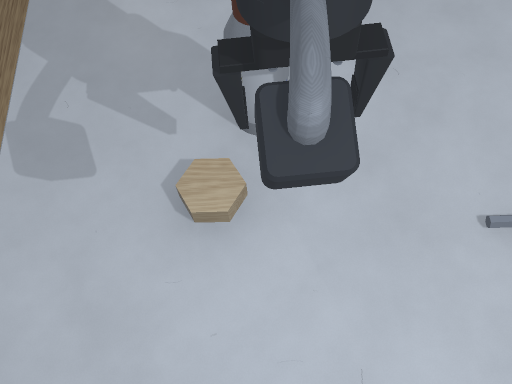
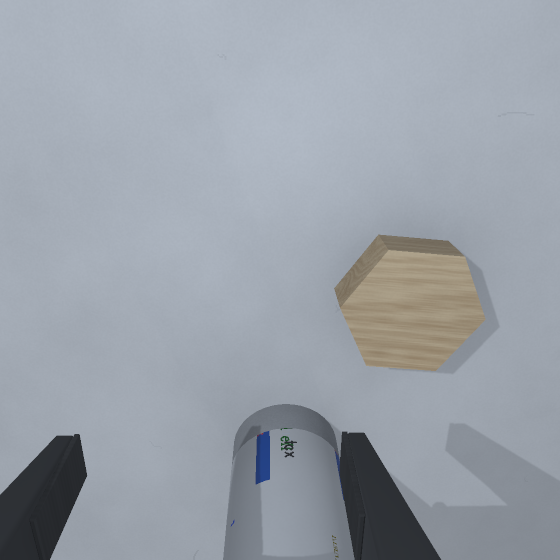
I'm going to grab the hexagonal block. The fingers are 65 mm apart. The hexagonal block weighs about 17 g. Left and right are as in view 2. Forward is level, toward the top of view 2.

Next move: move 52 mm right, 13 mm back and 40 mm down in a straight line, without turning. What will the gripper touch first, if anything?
Nothing
